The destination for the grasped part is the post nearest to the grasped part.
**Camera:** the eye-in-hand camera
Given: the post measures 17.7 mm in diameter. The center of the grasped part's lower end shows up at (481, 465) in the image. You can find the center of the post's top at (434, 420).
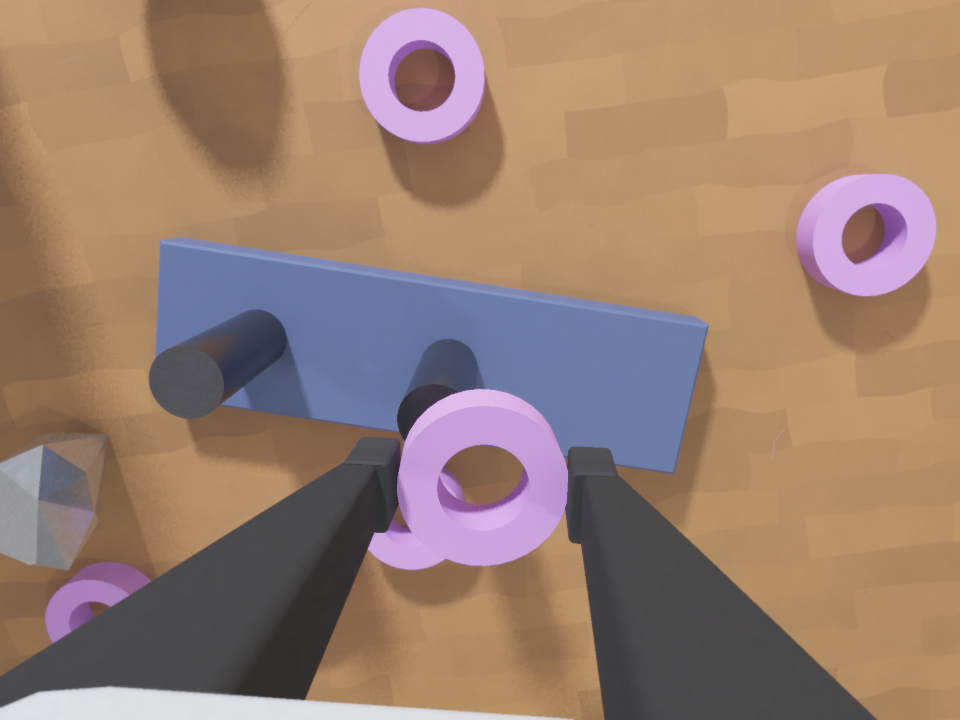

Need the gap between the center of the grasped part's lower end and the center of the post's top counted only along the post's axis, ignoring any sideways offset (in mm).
11 mm

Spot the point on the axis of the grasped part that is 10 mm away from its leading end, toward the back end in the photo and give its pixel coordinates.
(482, 483)

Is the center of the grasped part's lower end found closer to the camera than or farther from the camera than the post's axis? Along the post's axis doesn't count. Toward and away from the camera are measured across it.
farther

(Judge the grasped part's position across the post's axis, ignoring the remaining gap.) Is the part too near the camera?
No

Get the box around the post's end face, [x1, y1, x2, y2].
[397, 384, 472, 455]

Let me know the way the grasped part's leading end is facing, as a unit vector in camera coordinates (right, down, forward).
[-0.04, -0.24, 0.97]

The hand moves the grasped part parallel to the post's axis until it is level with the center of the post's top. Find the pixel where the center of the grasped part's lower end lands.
(481, 448)

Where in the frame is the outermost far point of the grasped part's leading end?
(469, 537)
